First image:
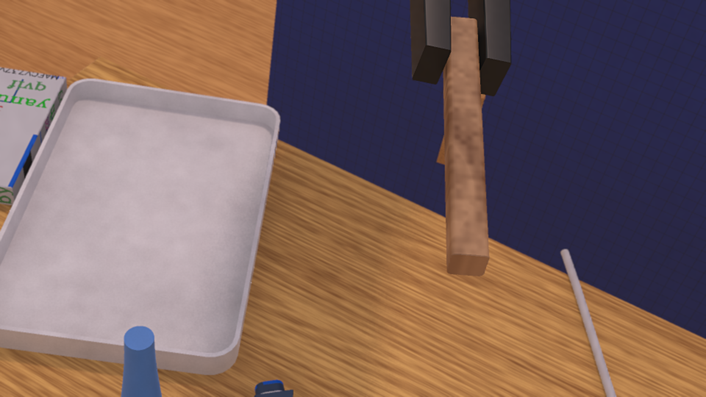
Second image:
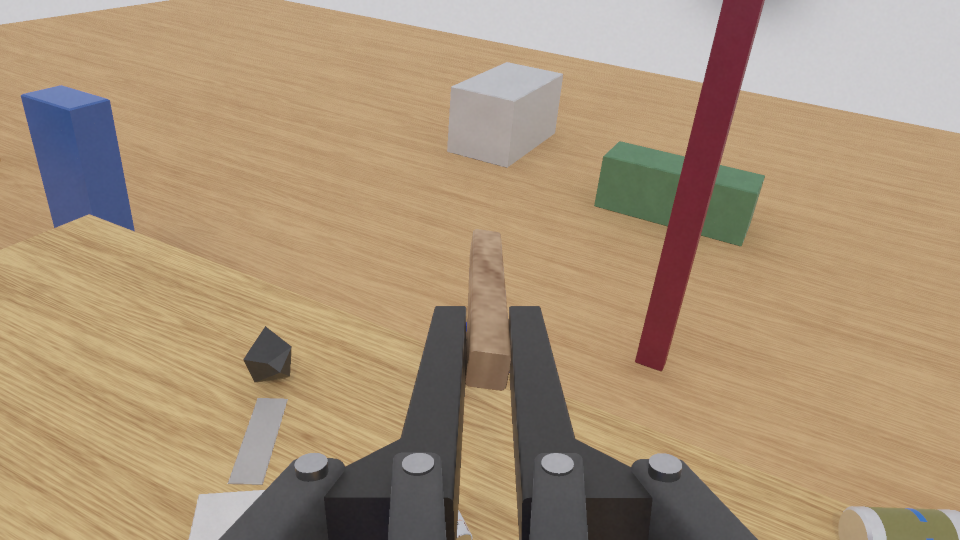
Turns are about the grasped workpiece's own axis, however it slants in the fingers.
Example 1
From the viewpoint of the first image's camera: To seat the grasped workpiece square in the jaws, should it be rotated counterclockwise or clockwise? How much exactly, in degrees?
Clockwise, 9°
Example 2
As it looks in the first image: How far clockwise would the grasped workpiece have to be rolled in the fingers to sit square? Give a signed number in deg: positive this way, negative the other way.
9
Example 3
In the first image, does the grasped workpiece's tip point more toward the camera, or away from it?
Toward
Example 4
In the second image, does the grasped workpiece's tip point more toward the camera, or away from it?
Away
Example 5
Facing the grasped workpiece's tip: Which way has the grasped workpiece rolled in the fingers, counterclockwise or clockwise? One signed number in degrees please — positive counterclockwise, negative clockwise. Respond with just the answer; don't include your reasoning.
9
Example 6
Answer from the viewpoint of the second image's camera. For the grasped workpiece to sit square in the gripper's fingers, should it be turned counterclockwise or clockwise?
Counterclockwise
